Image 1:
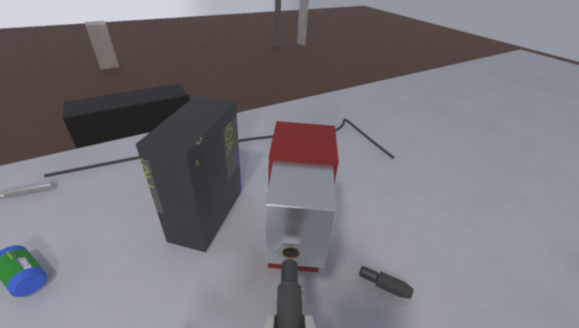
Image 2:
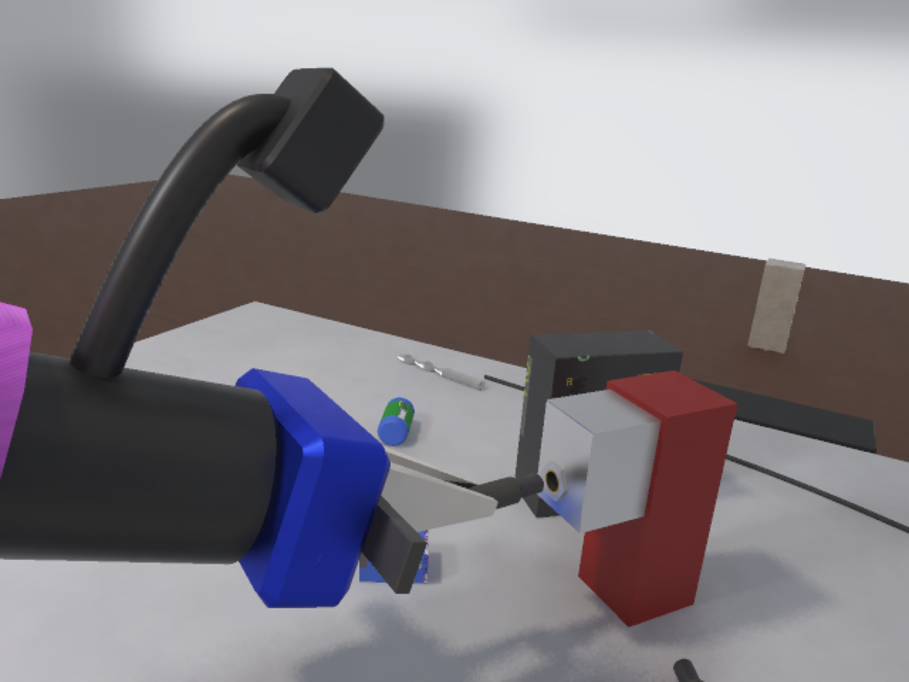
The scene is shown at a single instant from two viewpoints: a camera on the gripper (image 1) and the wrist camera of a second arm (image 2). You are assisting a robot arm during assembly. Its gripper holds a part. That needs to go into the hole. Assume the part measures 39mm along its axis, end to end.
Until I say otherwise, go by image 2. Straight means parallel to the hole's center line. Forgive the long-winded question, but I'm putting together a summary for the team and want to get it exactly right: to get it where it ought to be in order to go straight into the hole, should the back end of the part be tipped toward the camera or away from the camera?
Away
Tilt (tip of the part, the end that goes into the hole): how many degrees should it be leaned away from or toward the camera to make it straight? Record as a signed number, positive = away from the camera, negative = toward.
-3°
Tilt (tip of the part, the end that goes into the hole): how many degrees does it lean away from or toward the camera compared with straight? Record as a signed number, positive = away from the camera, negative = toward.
3°
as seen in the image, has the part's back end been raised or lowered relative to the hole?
it's been lowered.
